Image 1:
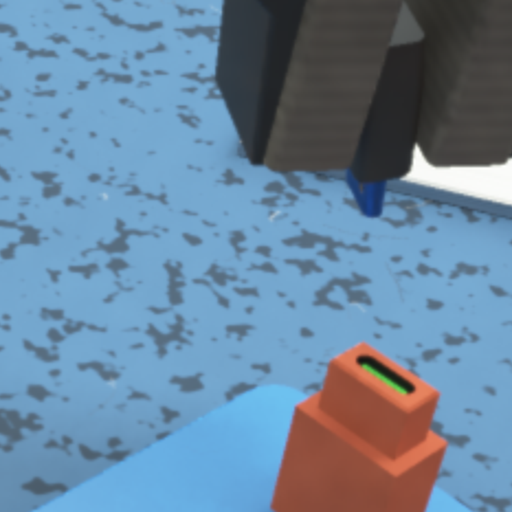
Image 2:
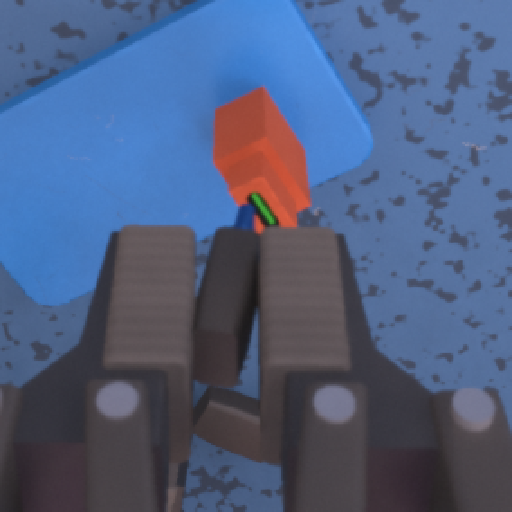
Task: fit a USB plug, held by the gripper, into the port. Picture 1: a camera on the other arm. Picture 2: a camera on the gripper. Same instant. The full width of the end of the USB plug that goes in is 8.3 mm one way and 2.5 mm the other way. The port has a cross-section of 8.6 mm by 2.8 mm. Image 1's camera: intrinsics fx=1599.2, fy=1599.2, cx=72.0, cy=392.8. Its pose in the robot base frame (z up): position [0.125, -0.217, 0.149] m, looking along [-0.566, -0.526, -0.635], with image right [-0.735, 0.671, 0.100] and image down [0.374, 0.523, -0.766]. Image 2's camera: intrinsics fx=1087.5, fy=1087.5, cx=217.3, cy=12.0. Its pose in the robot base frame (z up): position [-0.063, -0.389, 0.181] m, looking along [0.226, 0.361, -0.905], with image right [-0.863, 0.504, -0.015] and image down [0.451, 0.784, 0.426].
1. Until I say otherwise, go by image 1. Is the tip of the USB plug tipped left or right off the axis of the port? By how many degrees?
Right, 6°
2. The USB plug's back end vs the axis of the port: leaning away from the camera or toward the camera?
Toward
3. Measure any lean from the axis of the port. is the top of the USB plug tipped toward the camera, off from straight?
yes
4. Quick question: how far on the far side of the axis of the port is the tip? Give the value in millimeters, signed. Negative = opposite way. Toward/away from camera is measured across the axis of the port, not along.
+8
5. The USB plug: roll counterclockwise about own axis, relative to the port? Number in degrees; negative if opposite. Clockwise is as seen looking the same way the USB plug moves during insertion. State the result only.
-31
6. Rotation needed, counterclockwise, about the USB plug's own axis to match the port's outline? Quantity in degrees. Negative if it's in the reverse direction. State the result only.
+31
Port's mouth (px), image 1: (385, 374)
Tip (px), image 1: (363, 196)
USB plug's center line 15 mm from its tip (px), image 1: (375, 94)
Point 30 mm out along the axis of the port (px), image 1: (447, 161)
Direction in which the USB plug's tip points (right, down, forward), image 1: [0.05, 0.67, 0.74]
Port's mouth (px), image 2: (263, 211)
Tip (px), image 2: (247, 223)
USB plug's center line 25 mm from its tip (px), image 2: (214, 357)
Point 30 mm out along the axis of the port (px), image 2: (268, 337)
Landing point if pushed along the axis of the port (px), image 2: (246, 155)
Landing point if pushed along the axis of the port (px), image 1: (332, 320)
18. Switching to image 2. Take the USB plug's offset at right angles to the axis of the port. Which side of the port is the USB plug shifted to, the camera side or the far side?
The camera side, 11 mm.
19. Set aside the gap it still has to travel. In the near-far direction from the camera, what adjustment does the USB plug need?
Move it farther from the camera.
